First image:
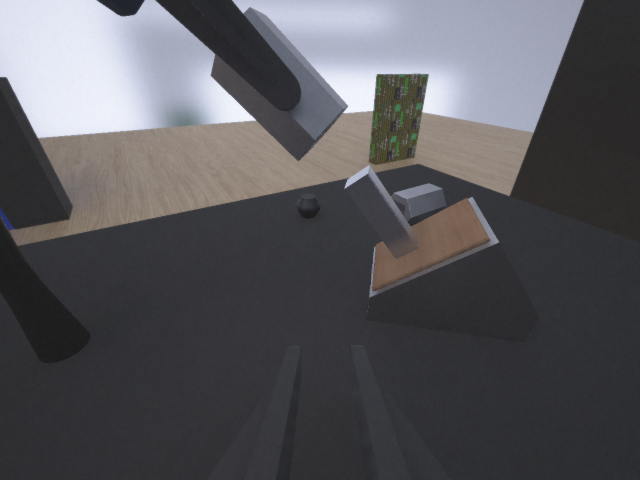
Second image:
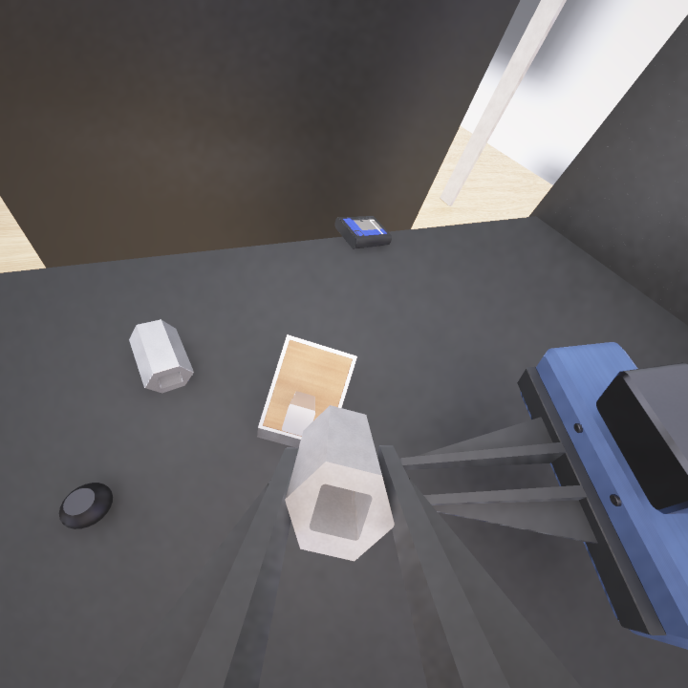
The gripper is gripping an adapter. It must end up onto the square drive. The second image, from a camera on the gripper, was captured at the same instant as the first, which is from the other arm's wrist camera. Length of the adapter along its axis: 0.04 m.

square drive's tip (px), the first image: (357, 176)
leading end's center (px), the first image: (323, 133)
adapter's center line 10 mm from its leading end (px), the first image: (303, 113)
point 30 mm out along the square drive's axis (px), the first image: (316, 118)
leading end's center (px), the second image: (339, 439)
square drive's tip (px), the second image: (298, 420)
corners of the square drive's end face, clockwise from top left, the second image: (289, 403), (316, 411), (307, 437), (281, 430)
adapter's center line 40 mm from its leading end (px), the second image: (340, 512)
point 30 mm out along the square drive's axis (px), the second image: (294, 440)
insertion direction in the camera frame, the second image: [-0.10, 0.00, 1.00]
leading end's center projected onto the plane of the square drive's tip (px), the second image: (335, 423)
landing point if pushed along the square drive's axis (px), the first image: (359, 185)
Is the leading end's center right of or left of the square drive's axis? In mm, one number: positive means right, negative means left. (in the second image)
16.7
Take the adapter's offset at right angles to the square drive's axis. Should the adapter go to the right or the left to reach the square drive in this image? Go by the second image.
The left
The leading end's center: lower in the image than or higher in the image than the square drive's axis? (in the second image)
lower
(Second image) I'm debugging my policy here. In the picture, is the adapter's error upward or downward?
Downward
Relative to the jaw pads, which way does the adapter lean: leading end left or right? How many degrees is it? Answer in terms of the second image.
0°
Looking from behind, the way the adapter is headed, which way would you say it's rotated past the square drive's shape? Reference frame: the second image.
Counterclockwise.
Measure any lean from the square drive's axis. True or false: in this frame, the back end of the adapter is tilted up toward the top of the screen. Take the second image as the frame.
False
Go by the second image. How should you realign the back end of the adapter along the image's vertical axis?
Tilt it up
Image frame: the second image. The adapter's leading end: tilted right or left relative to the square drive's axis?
right
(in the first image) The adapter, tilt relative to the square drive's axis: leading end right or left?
right
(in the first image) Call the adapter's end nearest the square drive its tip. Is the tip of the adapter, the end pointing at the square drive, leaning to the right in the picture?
Yes
